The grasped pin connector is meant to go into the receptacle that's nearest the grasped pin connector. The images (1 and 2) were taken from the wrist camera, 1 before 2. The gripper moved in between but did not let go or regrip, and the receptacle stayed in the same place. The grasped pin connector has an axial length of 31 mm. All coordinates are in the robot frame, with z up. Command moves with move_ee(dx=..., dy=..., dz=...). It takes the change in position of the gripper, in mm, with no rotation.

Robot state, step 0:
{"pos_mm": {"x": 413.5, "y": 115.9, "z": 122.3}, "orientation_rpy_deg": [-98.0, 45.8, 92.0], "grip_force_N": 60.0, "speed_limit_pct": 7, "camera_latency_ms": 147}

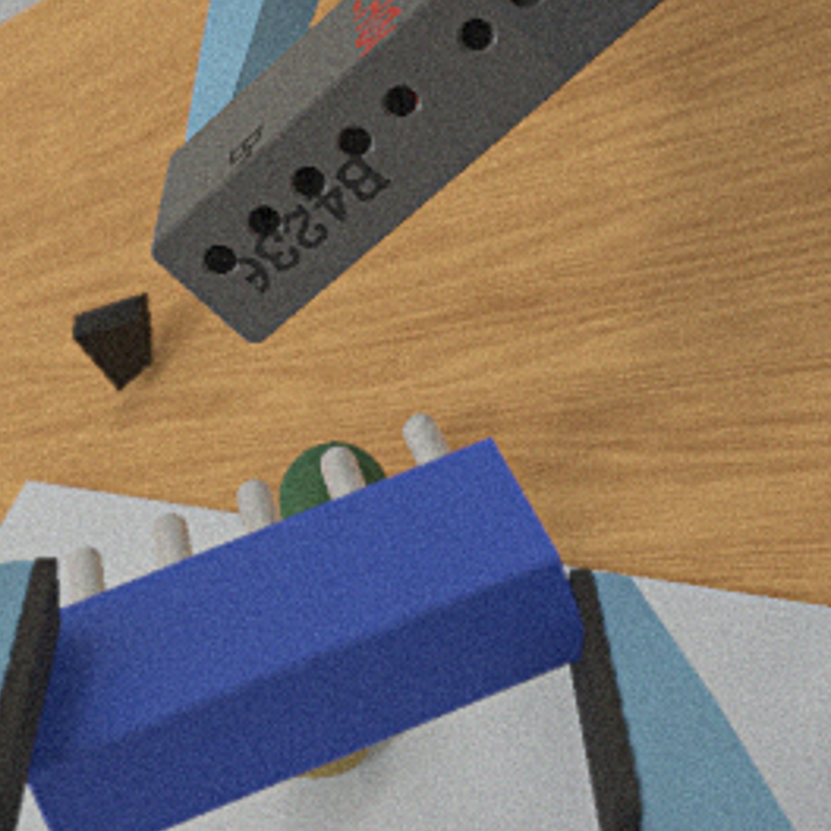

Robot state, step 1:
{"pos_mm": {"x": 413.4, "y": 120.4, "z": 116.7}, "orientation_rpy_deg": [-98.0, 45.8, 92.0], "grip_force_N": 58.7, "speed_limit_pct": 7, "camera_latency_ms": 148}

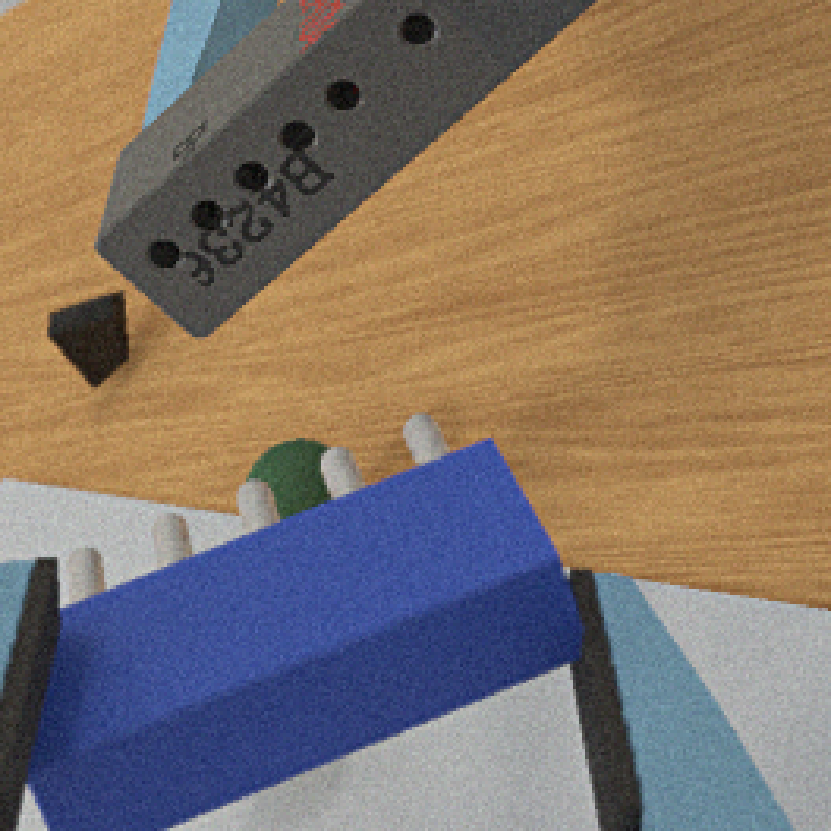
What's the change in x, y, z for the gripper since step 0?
{"x": -0.1, "y": 4.5, "z": -5.6}

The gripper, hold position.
move_ee(dx=0.0, dy=0.0, dz=0.0)

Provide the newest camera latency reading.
148 ms
